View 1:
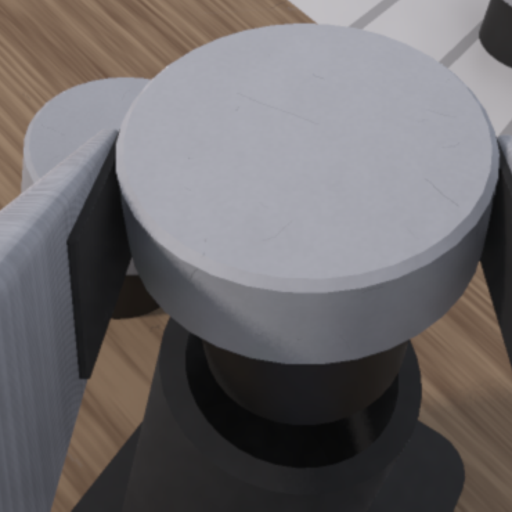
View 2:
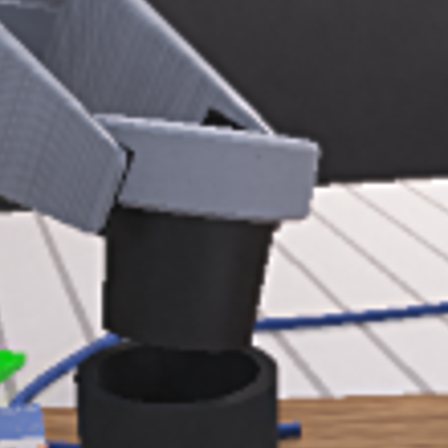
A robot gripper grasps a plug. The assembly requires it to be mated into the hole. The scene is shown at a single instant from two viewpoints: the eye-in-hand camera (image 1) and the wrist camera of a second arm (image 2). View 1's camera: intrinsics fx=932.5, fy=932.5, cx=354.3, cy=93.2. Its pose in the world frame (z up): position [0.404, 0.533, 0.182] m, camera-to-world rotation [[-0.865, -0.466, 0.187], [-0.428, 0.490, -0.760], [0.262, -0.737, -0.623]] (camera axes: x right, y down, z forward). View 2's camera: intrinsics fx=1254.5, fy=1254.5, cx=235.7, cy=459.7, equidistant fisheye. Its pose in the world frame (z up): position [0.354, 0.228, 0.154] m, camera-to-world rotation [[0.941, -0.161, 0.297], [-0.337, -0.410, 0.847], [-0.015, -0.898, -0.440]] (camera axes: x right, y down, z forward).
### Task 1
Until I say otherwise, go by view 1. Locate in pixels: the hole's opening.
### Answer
(294, 363)
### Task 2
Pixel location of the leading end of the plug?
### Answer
(306, 332)
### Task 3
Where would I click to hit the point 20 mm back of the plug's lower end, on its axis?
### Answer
(307, 243)
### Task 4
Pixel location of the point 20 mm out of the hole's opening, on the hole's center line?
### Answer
(326, 283)
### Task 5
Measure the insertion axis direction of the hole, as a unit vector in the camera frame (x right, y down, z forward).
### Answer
[-0.26, 0.74, 0.62]
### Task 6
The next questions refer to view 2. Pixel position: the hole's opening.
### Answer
(176, 370)
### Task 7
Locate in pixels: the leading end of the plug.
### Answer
(176, 333)
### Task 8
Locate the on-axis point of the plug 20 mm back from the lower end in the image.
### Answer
(188, 232)
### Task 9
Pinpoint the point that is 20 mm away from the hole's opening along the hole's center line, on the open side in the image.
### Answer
(173, 274)
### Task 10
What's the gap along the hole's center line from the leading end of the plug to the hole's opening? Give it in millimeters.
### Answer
7.9 mm
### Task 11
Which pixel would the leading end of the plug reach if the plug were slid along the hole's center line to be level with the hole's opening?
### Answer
(177, 370)
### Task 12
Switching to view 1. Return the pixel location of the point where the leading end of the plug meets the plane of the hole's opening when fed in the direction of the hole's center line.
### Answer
(294, 361)
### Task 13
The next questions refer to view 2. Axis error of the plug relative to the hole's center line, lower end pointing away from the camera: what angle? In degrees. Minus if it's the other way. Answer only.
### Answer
-9
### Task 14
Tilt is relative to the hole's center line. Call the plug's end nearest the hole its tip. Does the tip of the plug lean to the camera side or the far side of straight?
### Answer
It leans to the camera side, by 9°.
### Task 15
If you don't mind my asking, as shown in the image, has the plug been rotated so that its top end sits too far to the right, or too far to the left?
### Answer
Its top end sits 9° too far to the right.
